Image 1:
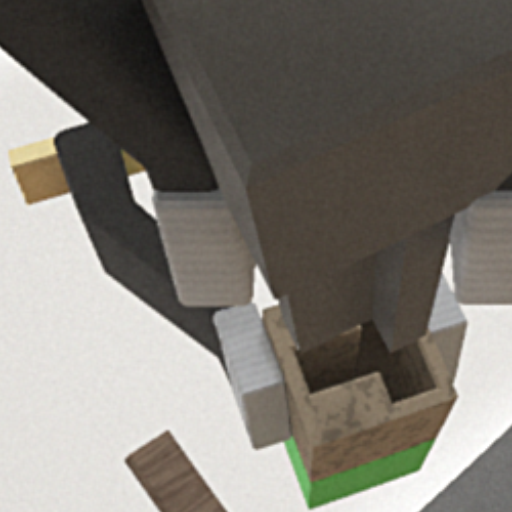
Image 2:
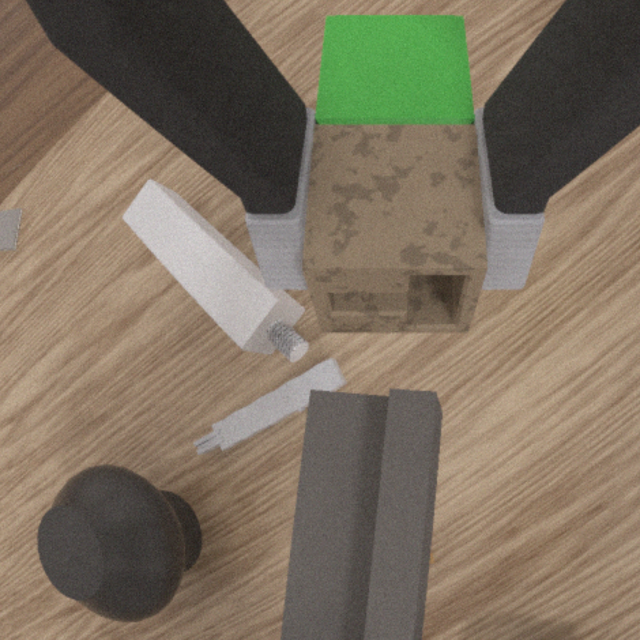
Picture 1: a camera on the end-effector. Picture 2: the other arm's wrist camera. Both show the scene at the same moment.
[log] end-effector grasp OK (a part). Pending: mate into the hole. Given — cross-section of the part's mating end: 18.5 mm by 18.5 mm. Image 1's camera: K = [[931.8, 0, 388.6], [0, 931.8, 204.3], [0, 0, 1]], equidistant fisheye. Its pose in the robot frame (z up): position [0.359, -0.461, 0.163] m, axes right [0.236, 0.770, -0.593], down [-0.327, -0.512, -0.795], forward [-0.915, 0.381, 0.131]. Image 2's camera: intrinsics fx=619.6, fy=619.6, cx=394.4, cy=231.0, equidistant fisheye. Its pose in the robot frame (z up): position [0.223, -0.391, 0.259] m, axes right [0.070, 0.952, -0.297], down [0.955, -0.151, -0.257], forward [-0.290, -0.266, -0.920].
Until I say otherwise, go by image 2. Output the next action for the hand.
Swing the part's rear end 5 deg to the right and 5 deg toward the viewer, pivoting on its leading end. Turn it 7 deg clockwise, as seen from its rear end. Move the part 3 mm to the right and 2 mm away from the viewer. Then guide it straight in.

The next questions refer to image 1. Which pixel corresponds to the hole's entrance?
[359, 352]

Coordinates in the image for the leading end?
[345, 310]

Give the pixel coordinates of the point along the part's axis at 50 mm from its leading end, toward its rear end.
[340, 168]

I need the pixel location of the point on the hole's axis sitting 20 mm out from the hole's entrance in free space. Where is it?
[367, 305]

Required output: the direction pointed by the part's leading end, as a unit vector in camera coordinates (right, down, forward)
[-0.03, 0.40, 0.91]

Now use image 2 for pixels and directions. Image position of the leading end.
[376, 398]

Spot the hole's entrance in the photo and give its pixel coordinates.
[394, 304]

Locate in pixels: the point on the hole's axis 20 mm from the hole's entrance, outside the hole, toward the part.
[394, 428]

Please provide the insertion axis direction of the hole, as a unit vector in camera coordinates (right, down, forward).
[0.00, -0.87, 0.49]

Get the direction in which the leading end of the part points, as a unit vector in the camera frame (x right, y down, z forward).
[0.10, -0.90, 0.42]

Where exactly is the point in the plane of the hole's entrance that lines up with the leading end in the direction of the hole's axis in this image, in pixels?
[377, 300]

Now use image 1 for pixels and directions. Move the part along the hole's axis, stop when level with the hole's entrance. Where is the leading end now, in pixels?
[340, 347]
